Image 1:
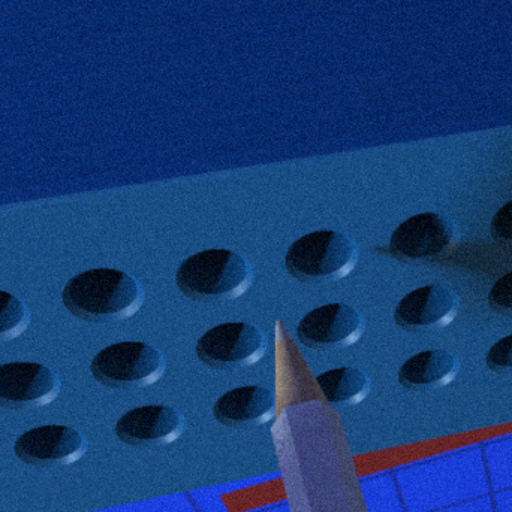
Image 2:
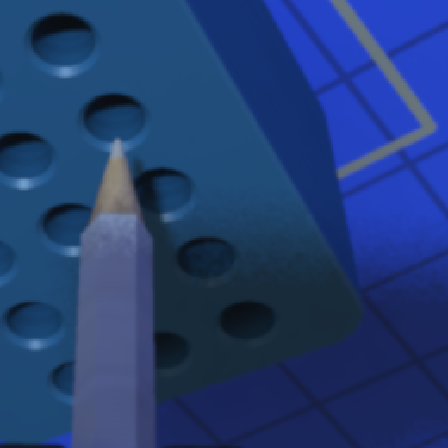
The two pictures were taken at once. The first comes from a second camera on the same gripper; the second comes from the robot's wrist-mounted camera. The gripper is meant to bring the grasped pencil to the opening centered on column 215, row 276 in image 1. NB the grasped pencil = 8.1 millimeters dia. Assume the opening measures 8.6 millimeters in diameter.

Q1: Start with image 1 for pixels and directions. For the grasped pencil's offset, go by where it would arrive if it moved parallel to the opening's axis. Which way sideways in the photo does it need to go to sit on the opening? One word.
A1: left
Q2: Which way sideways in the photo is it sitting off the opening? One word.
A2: right
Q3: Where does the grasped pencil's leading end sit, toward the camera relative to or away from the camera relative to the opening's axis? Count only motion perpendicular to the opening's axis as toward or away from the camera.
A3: Toward
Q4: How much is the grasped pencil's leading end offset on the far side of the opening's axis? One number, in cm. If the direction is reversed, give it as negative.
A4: -0.49
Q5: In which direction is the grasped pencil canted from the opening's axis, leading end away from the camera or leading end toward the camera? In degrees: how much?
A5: Toward, 1.0°
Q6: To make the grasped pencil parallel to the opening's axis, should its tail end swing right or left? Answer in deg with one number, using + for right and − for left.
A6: -2.4
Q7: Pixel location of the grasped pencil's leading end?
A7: (279, 321)
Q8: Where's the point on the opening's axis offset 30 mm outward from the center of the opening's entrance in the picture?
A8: (243, 451)
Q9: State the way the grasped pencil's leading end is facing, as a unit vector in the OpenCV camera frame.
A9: [-0.31, -0.73, 0.61]
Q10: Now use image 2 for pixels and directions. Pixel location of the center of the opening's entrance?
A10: (62, 44)
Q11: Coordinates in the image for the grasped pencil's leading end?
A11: (117, 141)
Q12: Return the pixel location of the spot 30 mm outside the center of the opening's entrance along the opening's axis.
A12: (50, 198)
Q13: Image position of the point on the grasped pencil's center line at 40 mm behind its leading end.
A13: (114, 414)
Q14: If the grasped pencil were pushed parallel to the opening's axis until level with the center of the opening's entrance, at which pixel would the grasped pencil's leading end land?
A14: (119, 70)
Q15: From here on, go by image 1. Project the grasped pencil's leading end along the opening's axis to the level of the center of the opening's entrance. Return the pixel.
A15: (262, 242)
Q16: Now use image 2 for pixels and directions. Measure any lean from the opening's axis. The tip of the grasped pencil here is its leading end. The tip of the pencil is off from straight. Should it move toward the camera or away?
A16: away
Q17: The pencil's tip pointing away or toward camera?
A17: toward
